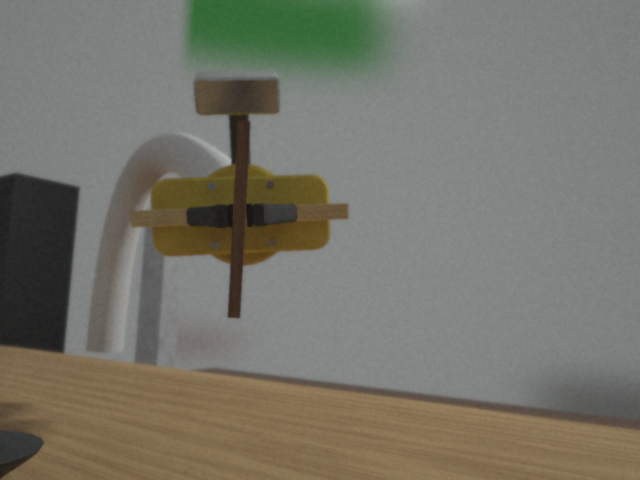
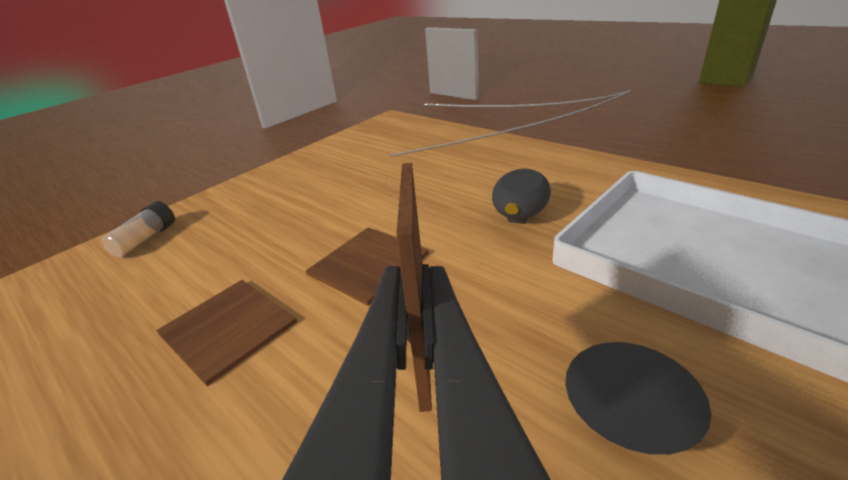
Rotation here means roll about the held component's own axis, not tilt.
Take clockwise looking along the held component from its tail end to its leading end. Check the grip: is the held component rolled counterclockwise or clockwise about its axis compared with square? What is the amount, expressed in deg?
counterclockwise, 5.5°

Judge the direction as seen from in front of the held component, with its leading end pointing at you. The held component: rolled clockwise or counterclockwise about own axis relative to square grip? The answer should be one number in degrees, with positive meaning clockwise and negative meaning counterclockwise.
5.5

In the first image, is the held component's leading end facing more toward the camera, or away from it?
toward

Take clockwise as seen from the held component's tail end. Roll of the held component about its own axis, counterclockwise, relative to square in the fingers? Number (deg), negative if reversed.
5.5
